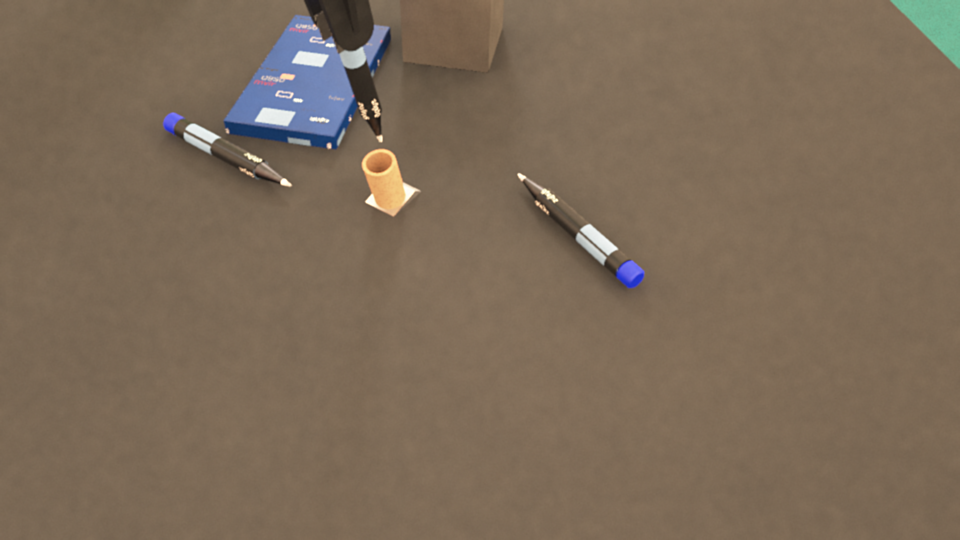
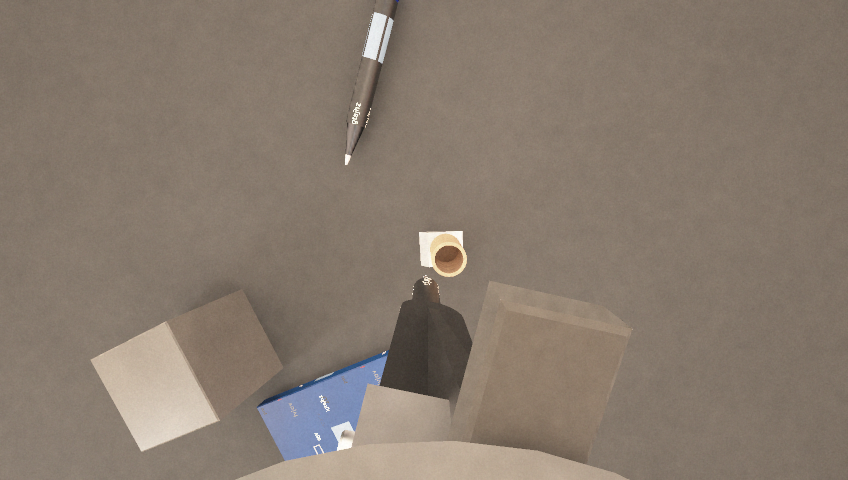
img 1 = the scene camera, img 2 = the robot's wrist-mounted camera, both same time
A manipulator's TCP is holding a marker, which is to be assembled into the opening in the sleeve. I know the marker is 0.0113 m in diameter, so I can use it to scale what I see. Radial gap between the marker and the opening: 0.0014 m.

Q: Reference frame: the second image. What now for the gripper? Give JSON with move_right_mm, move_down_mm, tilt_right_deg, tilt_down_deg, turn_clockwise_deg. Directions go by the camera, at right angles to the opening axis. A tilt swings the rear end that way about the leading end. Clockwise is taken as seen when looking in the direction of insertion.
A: {"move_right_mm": 11.6, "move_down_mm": -8.5, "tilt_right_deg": 0, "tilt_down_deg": -1, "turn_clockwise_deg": 0}
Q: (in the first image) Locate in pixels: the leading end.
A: [380, 141]
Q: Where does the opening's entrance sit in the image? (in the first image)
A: [379, 162]
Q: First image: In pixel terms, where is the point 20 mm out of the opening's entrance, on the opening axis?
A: [370, 137]
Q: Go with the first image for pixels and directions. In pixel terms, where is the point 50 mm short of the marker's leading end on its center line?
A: [357, 70]
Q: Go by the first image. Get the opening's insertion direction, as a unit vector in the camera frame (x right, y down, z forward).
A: [0.10, 0.52, 0.85]
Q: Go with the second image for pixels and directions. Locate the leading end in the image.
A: [425, 276]
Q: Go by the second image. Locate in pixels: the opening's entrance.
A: [449, 259]
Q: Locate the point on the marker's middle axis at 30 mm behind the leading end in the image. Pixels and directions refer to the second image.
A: [425, 294]
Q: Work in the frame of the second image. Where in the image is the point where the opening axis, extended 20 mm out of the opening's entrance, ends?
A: [451, 268]
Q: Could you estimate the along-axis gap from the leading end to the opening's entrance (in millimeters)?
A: 0.2 mm
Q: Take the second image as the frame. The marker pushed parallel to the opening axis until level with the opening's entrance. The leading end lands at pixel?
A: [425, 276]
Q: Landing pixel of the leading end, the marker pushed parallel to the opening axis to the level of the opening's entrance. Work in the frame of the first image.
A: [380, 141]
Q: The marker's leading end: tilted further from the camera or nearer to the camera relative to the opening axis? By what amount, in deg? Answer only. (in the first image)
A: nearer, 1.2 degrees
